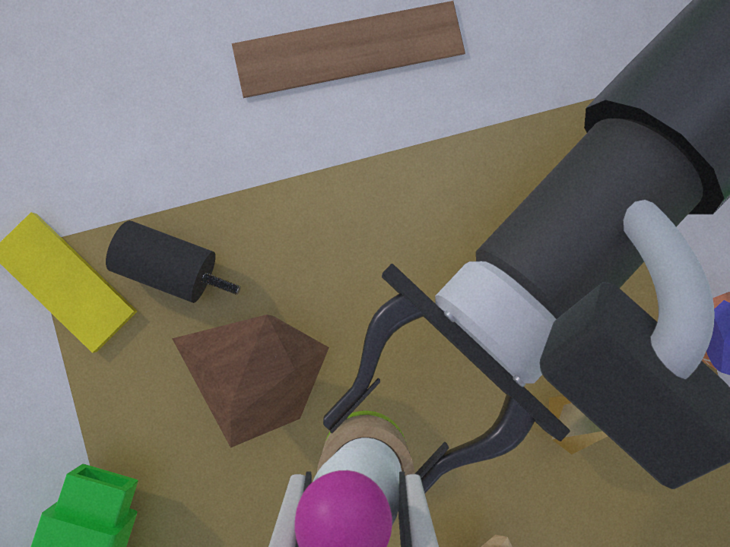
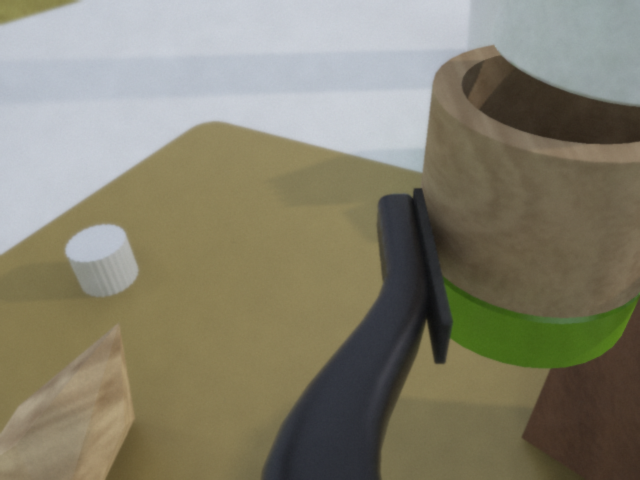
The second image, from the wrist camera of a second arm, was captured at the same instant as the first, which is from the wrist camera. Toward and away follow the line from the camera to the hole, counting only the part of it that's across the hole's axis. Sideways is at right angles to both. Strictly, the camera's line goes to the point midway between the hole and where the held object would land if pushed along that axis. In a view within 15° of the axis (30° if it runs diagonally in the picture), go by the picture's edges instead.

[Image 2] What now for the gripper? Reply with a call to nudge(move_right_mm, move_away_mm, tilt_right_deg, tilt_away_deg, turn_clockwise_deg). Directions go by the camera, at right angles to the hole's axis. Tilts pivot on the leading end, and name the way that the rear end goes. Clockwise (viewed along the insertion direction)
nudge(-1.5, 0.6, -7, -2, 0)
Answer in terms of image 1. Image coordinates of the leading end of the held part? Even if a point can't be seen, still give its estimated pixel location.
(365, 475)
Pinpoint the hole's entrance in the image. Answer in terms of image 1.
(365, 476)
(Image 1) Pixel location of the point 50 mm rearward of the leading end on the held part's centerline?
(351, 504)
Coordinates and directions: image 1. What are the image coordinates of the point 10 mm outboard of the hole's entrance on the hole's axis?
(365, 484)
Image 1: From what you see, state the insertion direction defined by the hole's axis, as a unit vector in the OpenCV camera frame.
[0.00, 0.08, 1.00]
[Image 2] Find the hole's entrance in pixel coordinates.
(568, 91)
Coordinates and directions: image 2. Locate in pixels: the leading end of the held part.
(590, 58)
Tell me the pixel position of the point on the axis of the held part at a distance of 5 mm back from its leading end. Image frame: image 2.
(608, 19)
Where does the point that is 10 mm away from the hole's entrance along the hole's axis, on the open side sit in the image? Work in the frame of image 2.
(589, 13)
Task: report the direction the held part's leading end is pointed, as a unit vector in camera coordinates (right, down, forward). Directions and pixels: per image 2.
[-0.12, 0.75, 0.65]
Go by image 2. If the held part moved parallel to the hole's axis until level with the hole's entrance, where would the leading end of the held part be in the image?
(579, 95)
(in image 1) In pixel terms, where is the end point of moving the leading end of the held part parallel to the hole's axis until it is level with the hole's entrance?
(365, 471)
